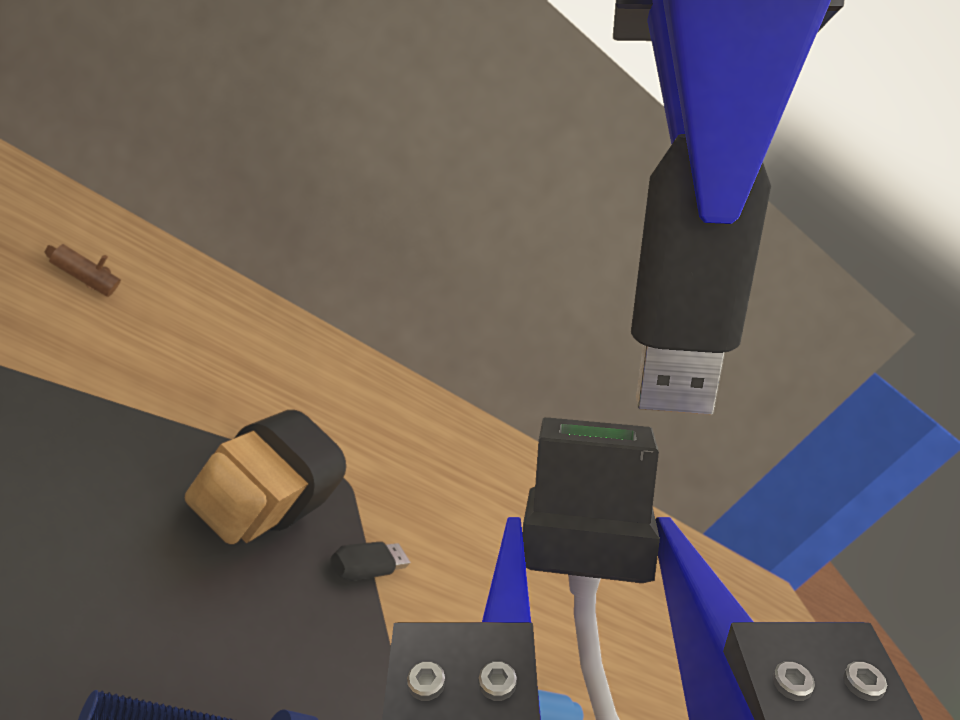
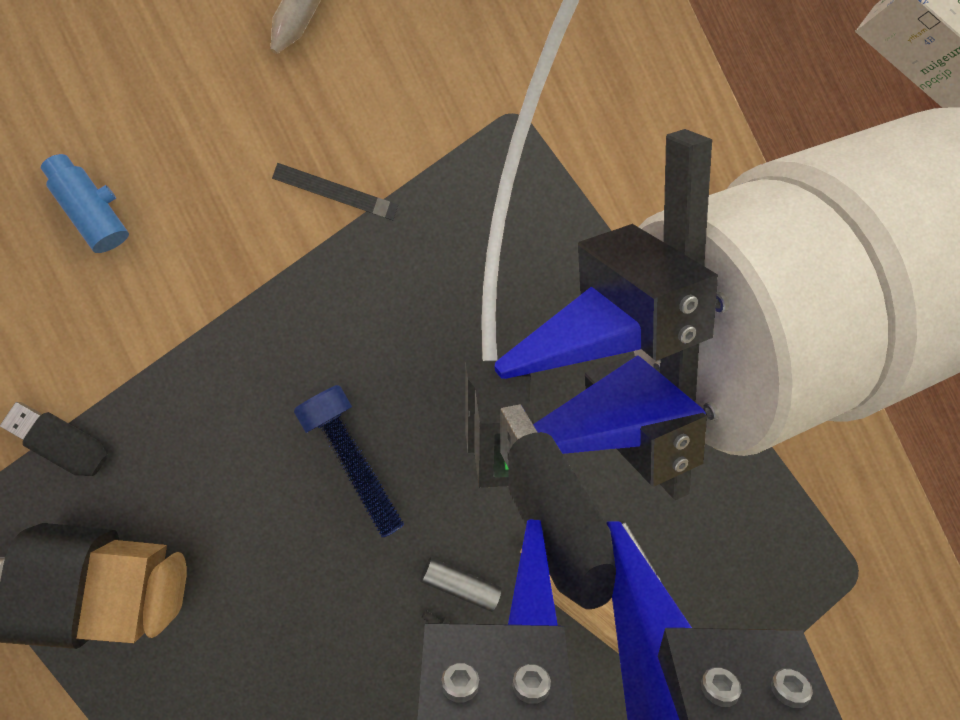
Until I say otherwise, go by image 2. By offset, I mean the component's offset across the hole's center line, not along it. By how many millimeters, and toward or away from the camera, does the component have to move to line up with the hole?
11.7 mm away from the camera.
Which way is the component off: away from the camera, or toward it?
toward
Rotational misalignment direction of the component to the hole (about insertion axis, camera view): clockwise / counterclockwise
counterclockwise
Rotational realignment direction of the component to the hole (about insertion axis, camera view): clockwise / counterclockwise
clockwise
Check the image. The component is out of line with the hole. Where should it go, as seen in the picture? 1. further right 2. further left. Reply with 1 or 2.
2
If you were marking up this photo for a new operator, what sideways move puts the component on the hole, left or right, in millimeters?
Left, 2.1 mm
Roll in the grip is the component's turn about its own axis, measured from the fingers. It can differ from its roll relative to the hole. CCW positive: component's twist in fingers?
+3°
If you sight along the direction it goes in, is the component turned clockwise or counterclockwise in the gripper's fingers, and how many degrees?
Counterclockwise, 3 degrees
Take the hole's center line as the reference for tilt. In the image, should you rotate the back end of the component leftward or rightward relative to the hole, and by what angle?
Leftward, 12°
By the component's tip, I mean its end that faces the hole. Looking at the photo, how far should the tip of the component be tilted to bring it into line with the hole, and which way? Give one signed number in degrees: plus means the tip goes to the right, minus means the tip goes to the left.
12°
